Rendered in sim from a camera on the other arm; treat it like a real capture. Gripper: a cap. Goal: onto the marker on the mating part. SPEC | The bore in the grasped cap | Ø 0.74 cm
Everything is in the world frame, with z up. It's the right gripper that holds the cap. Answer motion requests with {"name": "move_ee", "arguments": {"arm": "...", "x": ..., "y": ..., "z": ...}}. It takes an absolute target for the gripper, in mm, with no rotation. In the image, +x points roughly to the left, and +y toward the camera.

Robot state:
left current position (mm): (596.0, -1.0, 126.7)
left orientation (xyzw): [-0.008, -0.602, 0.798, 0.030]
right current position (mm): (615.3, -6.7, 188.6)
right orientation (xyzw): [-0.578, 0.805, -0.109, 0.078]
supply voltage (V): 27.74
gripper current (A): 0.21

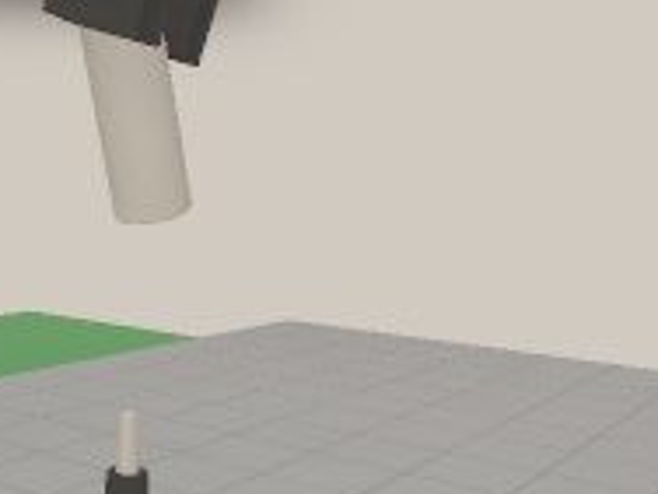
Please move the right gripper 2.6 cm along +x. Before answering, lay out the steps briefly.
Now at (615.3, -6.7, 188.6)
Move by (26.0, 0.0, 0.0)
x: 615.3 + 26.0 = 641.3
y: -6.7 + 0.0 = -6.7
z: 188.6 + 0.0 = 188.6
Answer: {"name": "move_ee", "arguments": {"arm": "right", "x": 641.3, "y": -6.7, "z": 188.6}}
